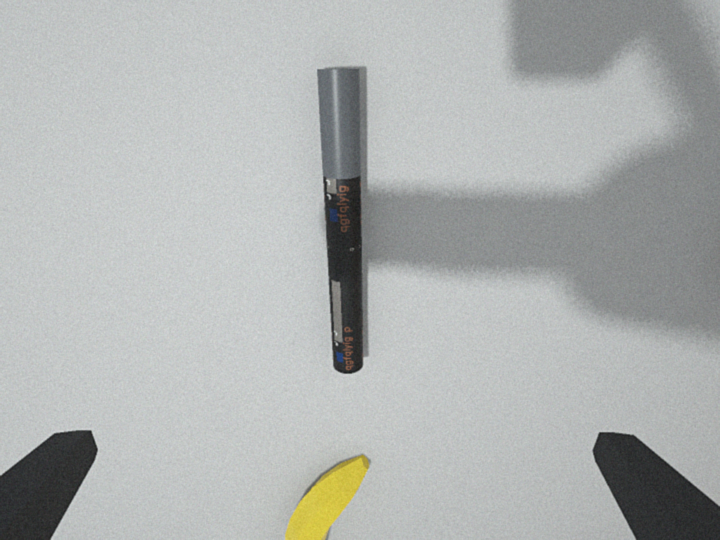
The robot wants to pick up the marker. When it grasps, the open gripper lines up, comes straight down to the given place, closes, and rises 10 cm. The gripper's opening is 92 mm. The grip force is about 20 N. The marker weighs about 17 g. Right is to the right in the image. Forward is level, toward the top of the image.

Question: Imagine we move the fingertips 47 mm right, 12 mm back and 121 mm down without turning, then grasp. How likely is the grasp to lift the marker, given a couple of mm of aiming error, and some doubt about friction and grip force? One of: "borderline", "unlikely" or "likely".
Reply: unlikely

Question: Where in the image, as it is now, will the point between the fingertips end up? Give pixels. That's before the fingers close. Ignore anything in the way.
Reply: (455, 242)

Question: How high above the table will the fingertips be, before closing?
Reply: 9 mm
